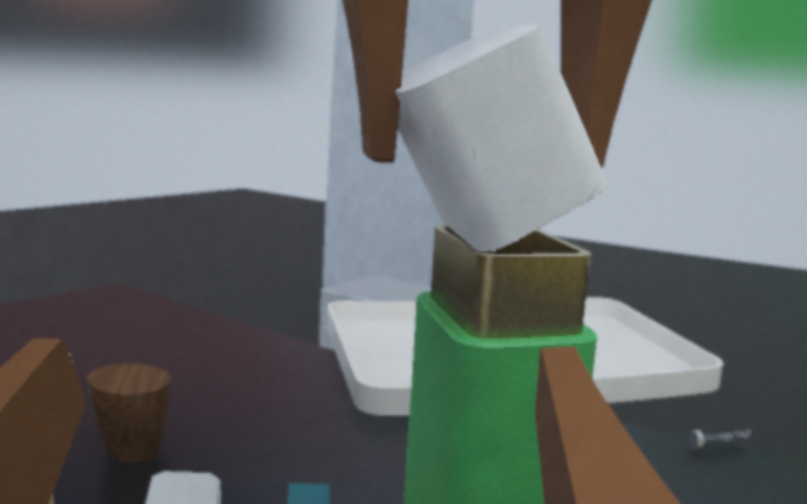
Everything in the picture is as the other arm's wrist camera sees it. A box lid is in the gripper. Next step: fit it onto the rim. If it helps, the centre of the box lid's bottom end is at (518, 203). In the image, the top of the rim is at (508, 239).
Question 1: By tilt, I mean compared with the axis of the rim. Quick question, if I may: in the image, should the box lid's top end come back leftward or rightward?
It should come back 27.2° rightward.

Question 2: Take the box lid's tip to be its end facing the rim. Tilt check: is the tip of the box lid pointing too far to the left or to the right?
right

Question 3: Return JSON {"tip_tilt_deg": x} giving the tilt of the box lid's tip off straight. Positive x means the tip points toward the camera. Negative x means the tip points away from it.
{"tip_tilt_deg": -12.1}

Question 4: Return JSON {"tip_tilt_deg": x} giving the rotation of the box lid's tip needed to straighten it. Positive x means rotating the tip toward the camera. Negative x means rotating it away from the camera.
{"tip_tilt_deg": 12.1}

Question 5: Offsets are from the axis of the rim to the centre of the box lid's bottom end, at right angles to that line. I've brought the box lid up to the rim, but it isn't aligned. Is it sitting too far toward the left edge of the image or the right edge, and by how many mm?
The right edge, 1.7 mm

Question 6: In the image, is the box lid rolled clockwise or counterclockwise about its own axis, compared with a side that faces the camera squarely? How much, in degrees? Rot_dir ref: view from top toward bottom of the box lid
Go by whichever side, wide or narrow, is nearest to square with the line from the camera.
Counterclockwise, 12.9°

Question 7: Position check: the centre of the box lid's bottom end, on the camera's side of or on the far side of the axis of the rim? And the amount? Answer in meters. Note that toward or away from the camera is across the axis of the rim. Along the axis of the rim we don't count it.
Far side, 0.0016 m

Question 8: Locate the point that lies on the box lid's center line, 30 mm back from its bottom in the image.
(461, 77)

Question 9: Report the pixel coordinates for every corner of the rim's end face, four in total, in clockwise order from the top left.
(430, 224), (530, 225), (597, 255), (479, 256)

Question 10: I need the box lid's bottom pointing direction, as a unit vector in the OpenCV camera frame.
[0.42, 0.88, 0.20]

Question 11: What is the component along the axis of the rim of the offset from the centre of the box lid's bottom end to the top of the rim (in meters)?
0.0078 m

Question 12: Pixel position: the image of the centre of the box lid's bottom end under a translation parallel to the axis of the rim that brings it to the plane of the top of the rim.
(516, 238)

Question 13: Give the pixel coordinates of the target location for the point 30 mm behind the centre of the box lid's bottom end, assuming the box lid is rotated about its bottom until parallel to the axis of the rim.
(527, 64)

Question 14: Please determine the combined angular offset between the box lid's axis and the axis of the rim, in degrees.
29.6°
